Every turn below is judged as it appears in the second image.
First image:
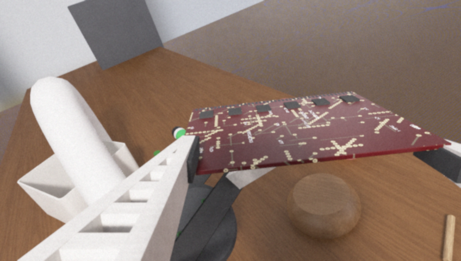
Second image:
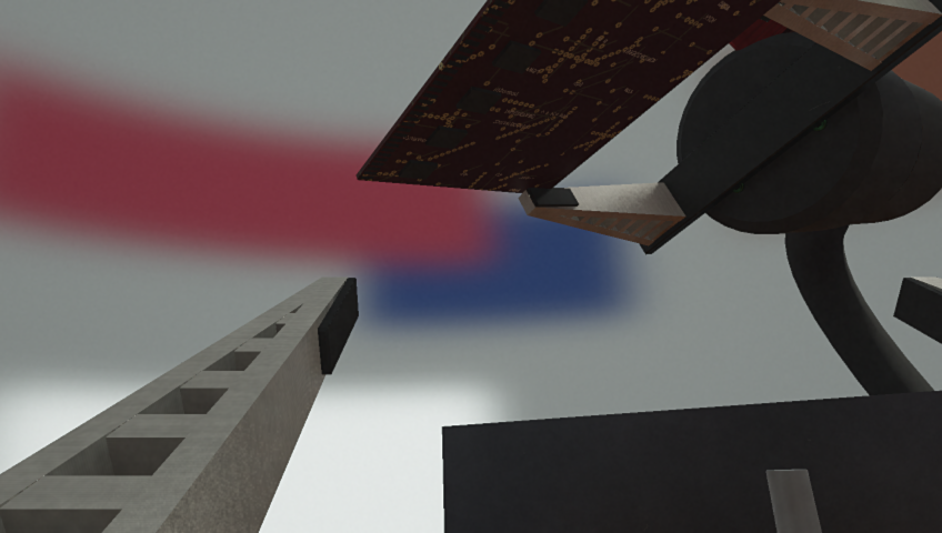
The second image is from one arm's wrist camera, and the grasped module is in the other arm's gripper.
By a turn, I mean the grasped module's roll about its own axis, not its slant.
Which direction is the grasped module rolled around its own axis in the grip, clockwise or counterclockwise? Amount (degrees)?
clockwise, 6°

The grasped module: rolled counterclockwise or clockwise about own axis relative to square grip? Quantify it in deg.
clockwise, 6°
